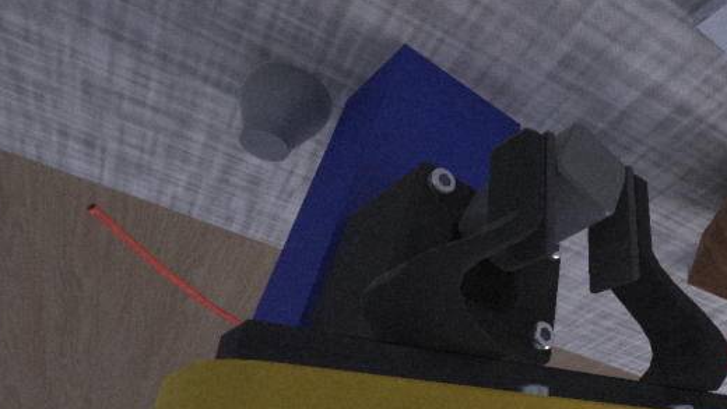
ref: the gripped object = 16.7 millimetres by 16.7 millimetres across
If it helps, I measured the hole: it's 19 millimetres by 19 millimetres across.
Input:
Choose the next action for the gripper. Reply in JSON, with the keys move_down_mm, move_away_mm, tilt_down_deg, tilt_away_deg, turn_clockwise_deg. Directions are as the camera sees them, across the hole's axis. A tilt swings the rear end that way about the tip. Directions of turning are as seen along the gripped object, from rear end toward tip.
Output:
{"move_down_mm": 6.1, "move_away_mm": -7.2, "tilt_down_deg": 1, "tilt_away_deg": 1, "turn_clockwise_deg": -16}
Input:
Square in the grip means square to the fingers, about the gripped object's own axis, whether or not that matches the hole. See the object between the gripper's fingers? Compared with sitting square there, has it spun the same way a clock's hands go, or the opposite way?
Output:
It has spun the same way as a clock's hands, by 27°.
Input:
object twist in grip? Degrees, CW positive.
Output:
+27°
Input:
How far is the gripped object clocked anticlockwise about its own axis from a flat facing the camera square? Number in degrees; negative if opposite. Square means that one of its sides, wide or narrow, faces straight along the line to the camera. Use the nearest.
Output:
23
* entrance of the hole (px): [484, 263]
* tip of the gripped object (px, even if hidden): [492, 228]
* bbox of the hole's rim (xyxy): [441, 210, 520, 317]
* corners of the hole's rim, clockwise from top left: [459, 210], [520, 246], [510, 317], [441, 283]
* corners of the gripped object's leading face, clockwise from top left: [481, 187], [526, 227], [504, 272], [455, 230]
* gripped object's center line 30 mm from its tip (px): [580, 175]
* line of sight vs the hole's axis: 44°
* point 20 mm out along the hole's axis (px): [544, 232]
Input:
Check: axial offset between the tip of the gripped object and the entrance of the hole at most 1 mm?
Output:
yes
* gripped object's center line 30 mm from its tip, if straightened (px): [583, 177]
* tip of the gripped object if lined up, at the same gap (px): [485, 262]
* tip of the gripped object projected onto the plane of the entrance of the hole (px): [491, 229]
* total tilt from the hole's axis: 2°
